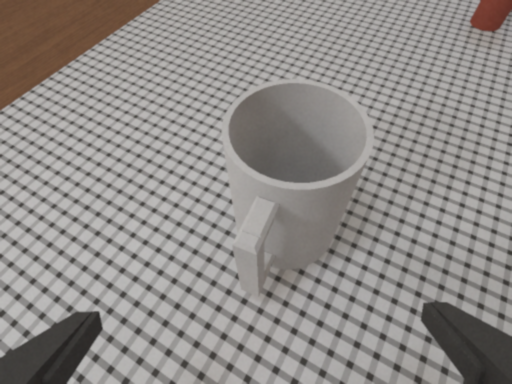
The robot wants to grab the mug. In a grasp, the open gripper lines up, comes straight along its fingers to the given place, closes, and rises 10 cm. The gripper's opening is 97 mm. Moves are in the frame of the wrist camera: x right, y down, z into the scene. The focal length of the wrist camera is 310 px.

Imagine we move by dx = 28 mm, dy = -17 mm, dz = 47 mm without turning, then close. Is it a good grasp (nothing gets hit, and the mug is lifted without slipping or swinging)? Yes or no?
Yes

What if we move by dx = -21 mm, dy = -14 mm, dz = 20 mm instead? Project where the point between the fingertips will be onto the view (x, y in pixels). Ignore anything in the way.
[203, 256]

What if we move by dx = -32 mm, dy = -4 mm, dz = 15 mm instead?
[168, 286]
